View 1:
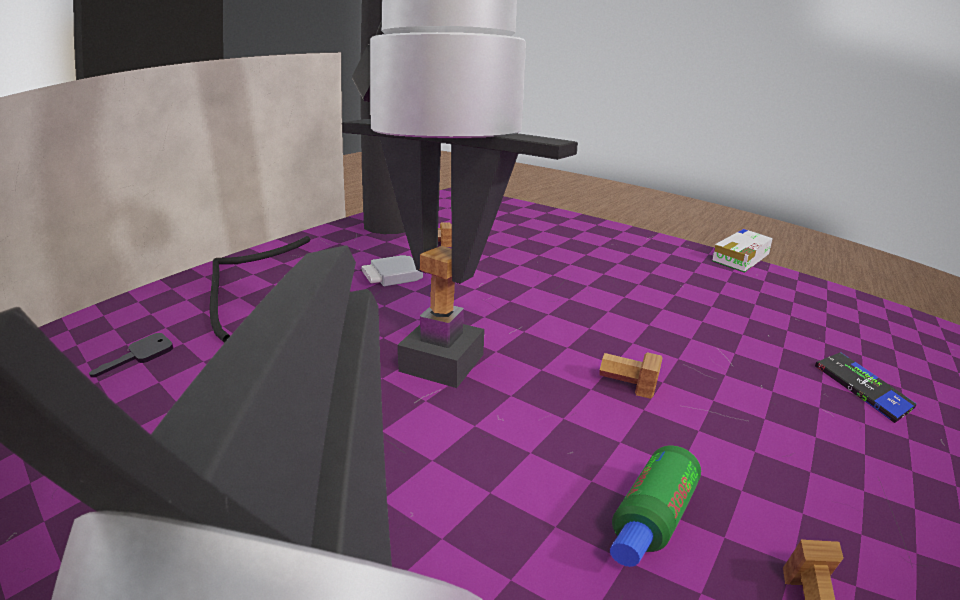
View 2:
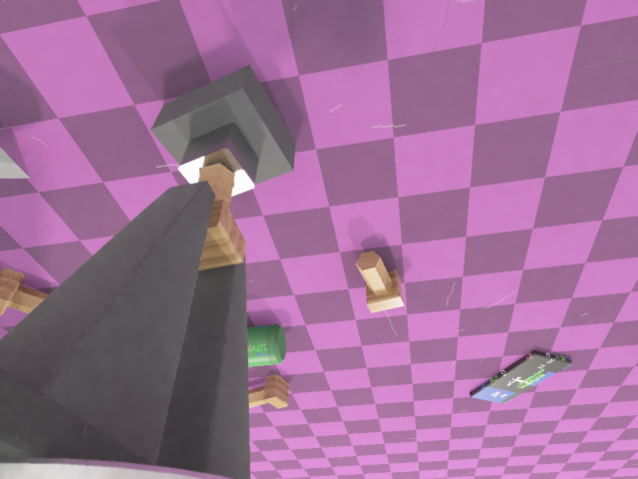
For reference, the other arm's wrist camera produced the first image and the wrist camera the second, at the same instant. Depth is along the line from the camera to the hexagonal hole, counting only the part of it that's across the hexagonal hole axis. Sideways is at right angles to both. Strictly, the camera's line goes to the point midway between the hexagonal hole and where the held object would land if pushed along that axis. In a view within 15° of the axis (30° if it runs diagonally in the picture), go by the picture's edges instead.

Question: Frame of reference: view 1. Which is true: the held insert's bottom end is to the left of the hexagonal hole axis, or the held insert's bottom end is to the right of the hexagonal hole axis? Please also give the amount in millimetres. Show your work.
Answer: Tip at [441, 308], hexagonal hole at [442, 312]
Gap along the axis ≈ 1.4 mm
Pushed straight in, it lands at [441, 311]
Its miss has a component of 0.3 px to the left
Scale that way ≈ 1.87 px/mm
Offset = 0.3 / 1.87 = 0.2 mm
=> 0.2 mm left
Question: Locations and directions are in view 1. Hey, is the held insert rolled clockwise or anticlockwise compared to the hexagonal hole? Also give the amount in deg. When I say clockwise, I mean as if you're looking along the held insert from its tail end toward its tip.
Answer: 11° clockwise
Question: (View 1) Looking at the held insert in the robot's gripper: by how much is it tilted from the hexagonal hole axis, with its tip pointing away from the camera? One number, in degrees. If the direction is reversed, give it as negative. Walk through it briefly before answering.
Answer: If it were straight, the held insert would be seen about 63° from end-on
It's seen about 64° from end-on
Its tail end leans 64 - 63 = 1° further from the camera, so its tip points nearer to the camera
=> -1
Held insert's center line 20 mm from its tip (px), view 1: [443, 274]
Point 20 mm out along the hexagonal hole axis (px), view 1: [442, 277]
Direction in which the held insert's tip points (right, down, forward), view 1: [-0.07, 0.91, 0.42]
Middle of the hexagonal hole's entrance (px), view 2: [217, 177]
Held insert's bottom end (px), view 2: [217, 178]
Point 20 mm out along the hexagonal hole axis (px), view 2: [205, 219]
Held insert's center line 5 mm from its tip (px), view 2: [215, 188]
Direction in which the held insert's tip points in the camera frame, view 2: [-0.04, -0.72, 0.69]
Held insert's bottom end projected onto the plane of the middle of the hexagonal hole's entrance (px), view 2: [218, 175]
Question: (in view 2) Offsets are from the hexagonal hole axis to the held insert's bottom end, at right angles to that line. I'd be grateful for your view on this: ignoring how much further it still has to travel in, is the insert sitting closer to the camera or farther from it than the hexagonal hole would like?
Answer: closer
